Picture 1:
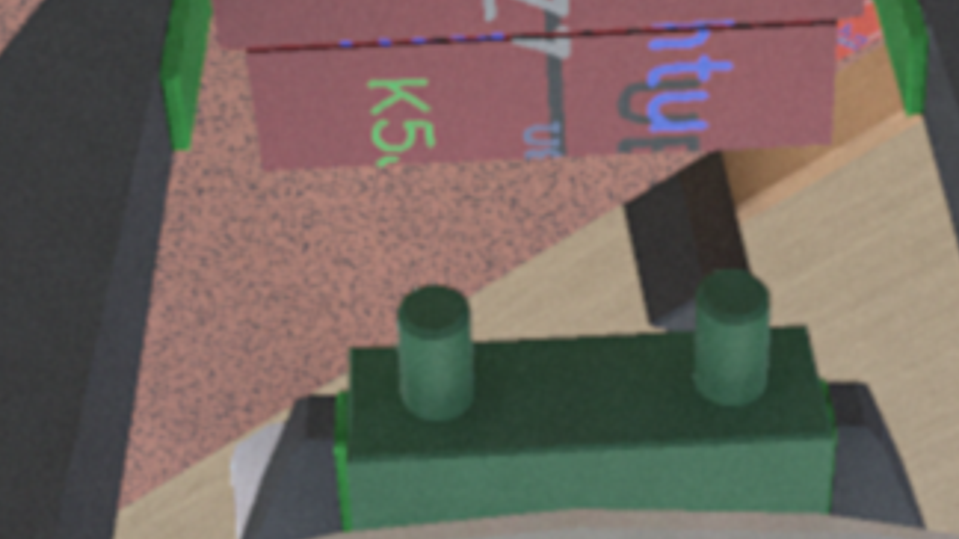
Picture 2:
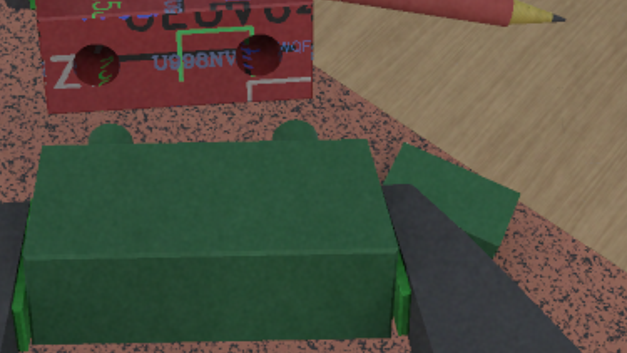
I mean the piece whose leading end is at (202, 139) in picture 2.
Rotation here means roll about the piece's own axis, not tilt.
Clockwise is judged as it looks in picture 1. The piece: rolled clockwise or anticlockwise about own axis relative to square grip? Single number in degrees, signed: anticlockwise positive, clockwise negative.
2
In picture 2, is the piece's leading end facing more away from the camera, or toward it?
Away
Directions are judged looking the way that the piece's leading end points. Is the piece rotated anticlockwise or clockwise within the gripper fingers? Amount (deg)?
Clockwise, 2°
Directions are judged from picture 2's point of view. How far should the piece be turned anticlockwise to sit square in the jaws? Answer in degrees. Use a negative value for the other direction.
2
